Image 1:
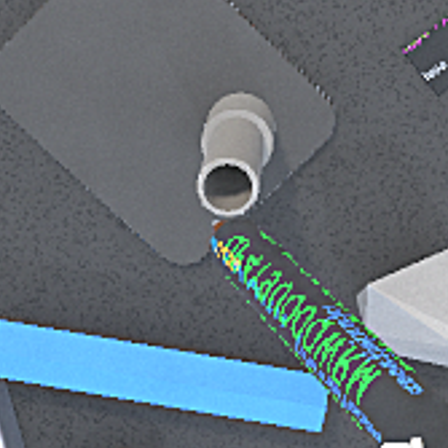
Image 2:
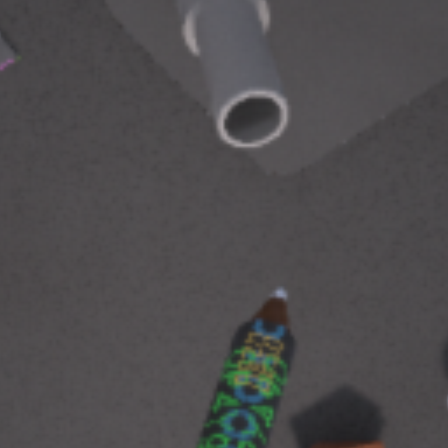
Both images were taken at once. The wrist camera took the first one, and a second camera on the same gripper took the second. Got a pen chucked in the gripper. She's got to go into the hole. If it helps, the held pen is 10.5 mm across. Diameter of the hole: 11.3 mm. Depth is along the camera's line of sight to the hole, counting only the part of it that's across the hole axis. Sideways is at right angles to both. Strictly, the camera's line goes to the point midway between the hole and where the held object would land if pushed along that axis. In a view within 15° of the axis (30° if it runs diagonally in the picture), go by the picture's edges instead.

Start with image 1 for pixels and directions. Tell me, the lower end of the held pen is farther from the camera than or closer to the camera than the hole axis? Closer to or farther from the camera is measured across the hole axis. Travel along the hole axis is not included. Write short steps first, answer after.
Image 1: leading end at [215, 223], hole at [227, 187]
Image 2: leading end at [281, 290], hole at [253, 119]
Let g be the gap along the axis, d the offset away from image 1's camera, and s the offset to the right in image 1
s ≈ -1.0 mm
In image 1 it looks 7.2 mm out along the axis: 0.33 g + 0.94 d = 7.2
In image 2 it looks 30.1 mm out along the axis: 0.62 g - 0.64 d - 0.46 s = 30.1
Solving: g = 40.9 mm, d = -6.7 mm
Final answer: closer

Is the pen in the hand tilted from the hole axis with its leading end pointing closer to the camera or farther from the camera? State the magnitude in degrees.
7 deg farther

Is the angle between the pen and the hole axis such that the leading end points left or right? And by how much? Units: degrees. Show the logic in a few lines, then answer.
Leading end at [215, 223]
50 mm back along its center line: [310, 320]
If it were straight, that would be at [189, 339]
The difference has a component of 114.7 px right
At about 6.45 px/mm, that's 114.7 / 6.45 = 17.8 mm
Its back end leans asin(17.8 / 50) = 21° that way, so its leading end points left
Final answer: 21 deg left
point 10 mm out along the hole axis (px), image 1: [224, 202]
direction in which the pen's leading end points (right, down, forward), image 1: [-0.37, -0.17, 0.92]
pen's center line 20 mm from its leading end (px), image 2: [256, 369]
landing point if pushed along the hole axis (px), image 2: [243, 148]
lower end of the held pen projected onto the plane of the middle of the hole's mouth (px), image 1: [229, 158]

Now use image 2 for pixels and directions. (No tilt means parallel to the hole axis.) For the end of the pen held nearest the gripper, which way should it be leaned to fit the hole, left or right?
right
